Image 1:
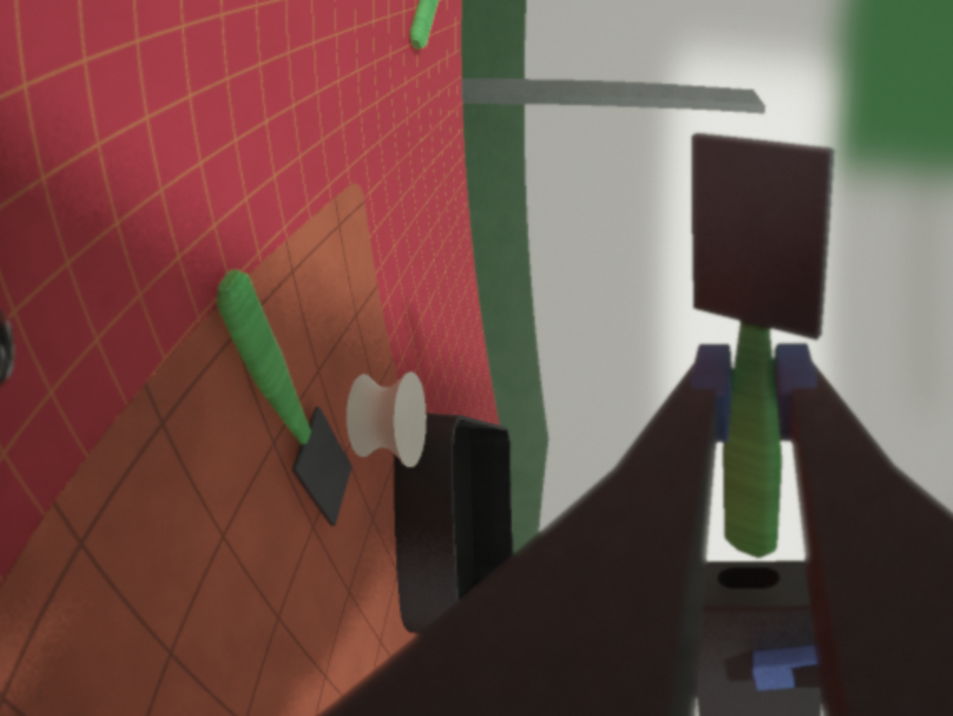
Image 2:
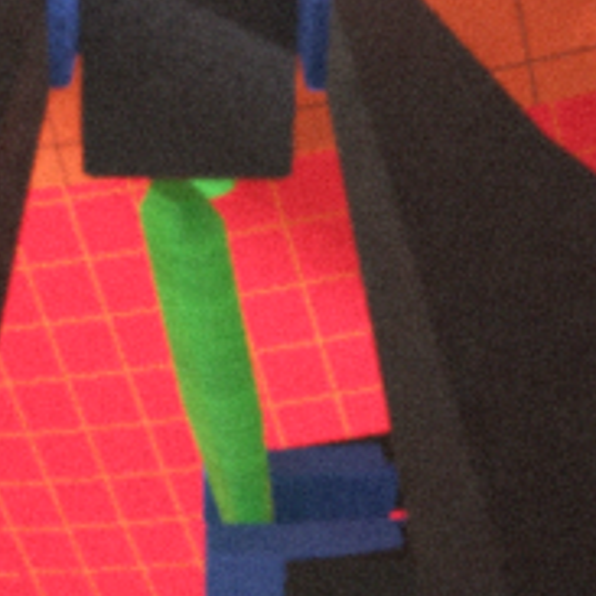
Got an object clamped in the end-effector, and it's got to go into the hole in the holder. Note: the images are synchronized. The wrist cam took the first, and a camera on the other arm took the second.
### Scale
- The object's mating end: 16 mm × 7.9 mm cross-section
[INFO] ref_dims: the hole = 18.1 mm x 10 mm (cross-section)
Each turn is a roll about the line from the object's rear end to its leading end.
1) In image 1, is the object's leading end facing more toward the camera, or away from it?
Away
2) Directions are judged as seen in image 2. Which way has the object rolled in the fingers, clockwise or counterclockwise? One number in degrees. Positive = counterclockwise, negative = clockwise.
27
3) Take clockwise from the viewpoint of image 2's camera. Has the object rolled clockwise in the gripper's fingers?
No
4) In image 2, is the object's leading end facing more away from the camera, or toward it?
Toward
